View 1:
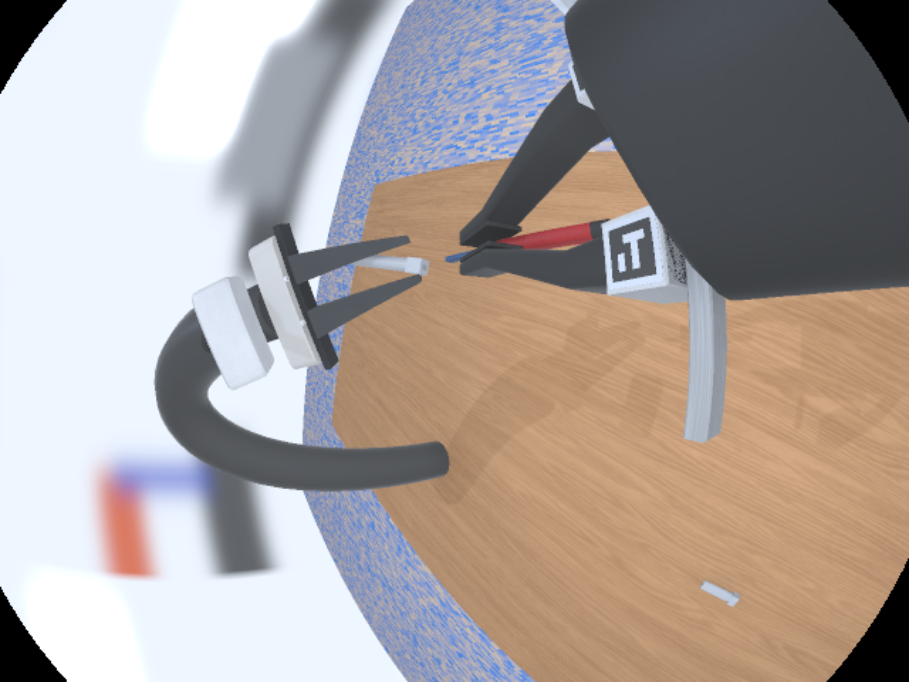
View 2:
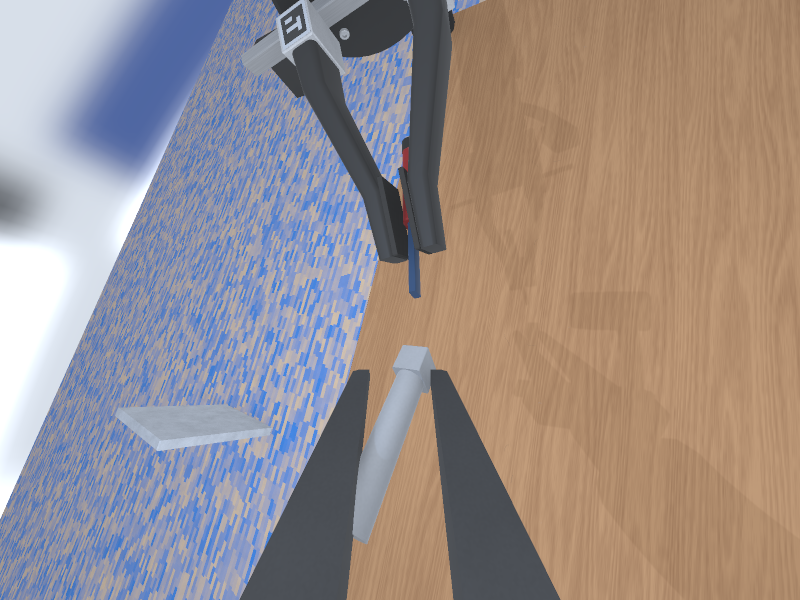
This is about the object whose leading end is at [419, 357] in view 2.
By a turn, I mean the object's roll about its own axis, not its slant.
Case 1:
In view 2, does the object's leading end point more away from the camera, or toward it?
away
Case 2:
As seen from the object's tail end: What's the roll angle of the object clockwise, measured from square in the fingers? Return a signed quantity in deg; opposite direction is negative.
-19
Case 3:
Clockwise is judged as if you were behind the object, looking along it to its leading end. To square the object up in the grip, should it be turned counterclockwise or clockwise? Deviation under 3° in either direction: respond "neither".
clockwise
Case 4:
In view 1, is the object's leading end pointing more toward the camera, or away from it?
toward
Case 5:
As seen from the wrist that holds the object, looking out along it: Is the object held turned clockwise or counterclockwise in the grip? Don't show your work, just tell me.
counterclockwise
